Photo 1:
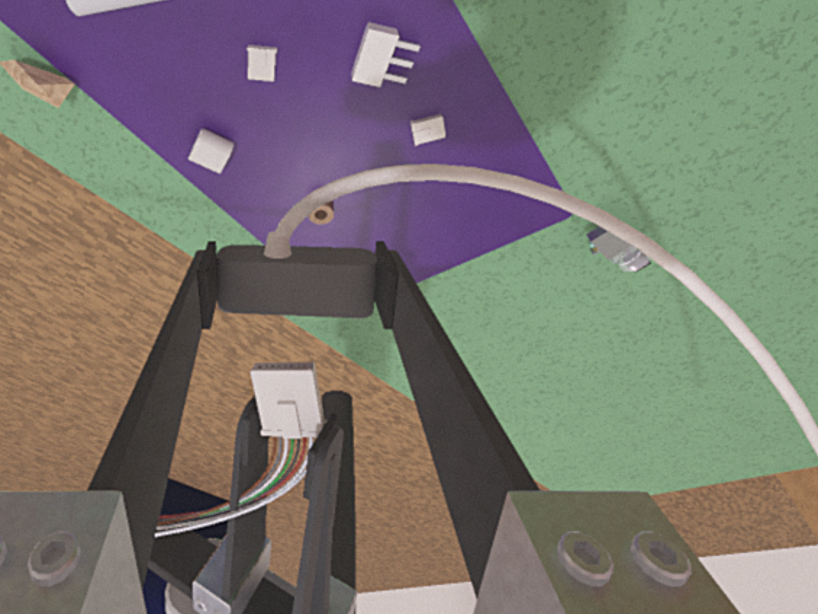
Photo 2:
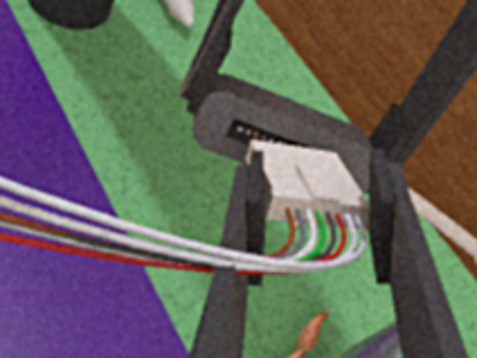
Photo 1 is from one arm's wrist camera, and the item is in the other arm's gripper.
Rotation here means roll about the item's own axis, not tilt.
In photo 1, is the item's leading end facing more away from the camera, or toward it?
toward
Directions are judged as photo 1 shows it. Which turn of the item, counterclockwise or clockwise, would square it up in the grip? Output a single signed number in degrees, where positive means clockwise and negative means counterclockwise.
+17
